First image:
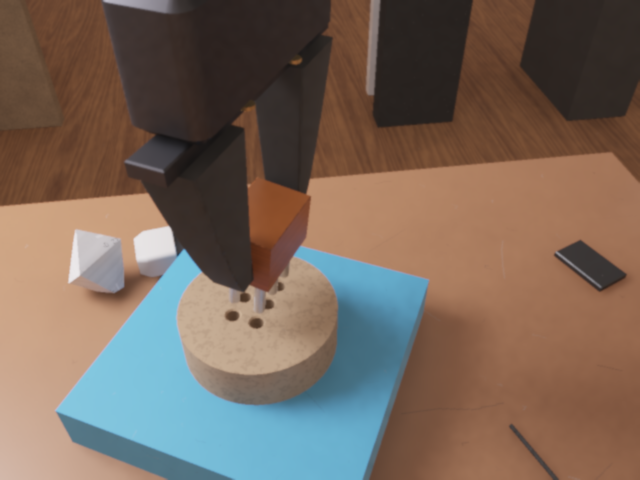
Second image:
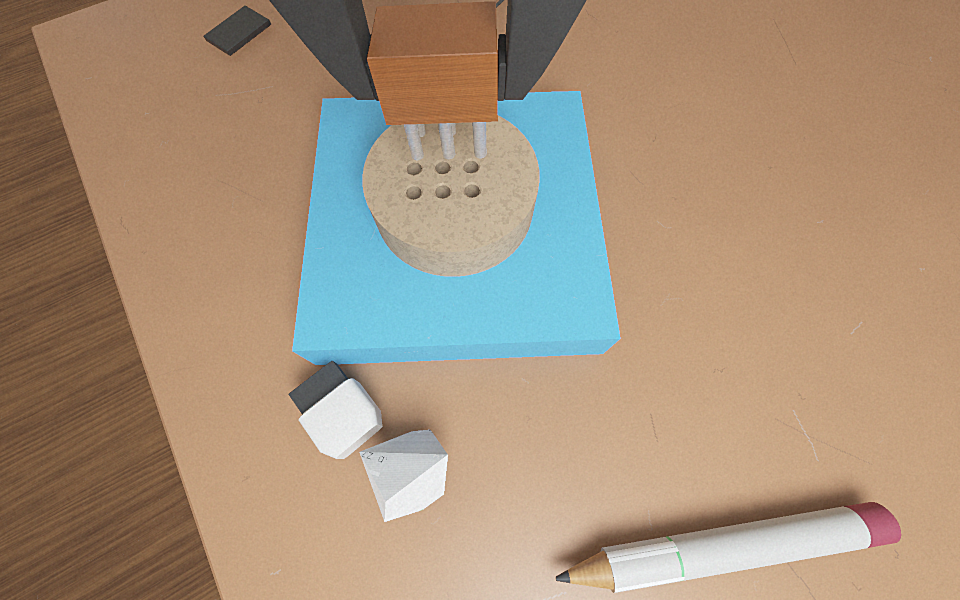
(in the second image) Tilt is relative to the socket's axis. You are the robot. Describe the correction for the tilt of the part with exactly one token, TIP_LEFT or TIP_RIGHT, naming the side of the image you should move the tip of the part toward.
TIP_LEFT

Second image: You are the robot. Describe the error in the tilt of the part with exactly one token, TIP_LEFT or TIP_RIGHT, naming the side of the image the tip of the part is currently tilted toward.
TIP_RIGHT

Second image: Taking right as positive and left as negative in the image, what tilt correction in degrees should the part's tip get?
-1.8°

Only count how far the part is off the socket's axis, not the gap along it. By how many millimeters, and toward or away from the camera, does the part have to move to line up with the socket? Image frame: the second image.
4.5 mm toward the camera.

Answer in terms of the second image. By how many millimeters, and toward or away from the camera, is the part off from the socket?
4.5 mm away from the camera.

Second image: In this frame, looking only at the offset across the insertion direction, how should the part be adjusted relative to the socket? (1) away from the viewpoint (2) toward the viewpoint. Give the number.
2

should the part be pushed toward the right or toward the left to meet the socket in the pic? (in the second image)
toward the left

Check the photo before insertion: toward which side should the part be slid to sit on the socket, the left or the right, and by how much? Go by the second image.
The left, 4.3 mm

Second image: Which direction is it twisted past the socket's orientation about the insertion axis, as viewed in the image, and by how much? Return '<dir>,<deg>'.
clockwise,2.2

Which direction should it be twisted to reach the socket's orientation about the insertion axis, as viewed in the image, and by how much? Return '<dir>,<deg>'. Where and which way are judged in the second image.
counterclockwise,2.2

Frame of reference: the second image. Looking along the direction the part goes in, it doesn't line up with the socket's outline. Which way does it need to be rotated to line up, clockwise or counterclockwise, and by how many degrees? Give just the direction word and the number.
counterclockwise 2.2

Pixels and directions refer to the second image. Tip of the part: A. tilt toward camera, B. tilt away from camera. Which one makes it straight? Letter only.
B
